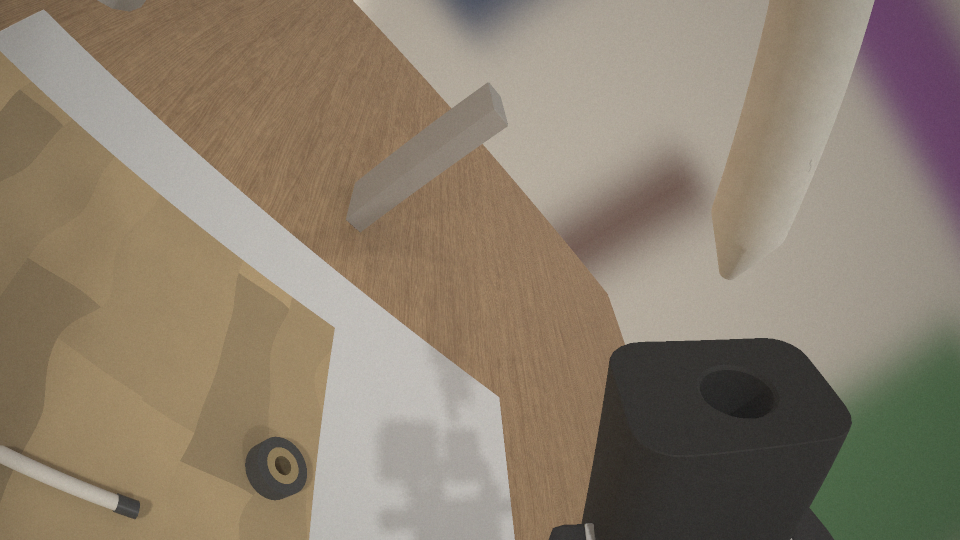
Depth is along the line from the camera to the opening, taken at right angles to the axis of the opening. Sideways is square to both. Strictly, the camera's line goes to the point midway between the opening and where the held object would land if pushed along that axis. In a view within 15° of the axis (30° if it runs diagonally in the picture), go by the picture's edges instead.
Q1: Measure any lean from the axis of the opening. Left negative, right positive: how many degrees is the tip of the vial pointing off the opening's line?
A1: -10°
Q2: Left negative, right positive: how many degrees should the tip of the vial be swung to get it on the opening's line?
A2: 10°
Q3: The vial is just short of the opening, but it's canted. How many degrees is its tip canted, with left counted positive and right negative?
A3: +10°
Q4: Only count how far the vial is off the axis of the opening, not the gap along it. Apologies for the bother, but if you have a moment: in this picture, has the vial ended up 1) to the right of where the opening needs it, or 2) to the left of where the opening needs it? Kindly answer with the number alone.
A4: 2
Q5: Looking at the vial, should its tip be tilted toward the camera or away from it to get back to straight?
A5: toward
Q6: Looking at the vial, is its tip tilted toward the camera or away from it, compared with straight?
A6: away
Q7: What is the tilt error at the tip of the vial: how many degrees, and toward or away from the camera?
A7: 18° away from the camera
